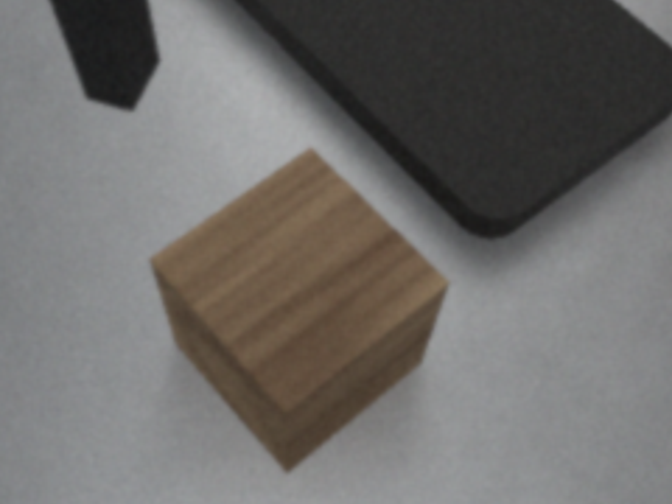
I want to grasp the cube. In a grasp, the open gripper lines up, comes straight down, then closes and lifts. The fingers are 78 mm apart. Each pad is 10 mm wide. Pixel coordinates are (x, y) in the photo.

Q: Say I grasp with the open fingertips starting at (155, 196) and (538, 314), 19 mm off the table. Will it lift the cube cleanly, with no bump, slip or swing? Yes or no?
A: No
